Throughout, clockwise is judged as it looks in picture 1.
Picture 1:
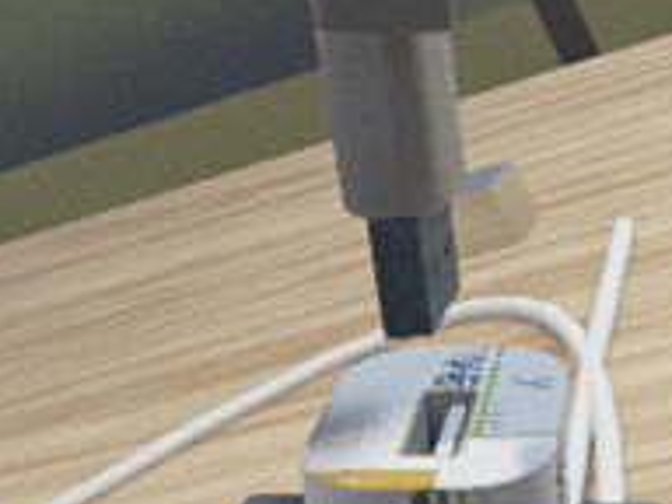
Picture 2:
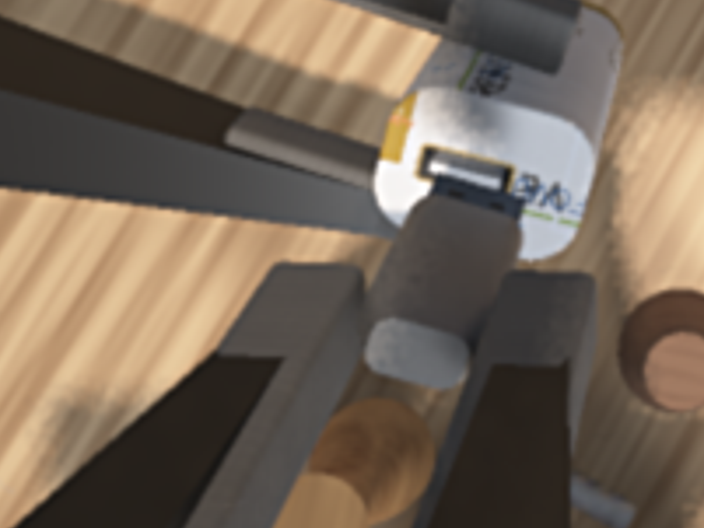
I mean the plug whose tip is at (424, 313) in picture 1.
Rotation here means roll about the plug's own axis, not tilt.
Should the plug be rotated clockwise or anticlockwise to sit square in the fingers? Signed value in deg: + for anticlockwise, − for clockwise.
+17

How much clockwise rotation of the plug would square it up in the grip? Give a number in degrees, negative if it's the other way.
-17
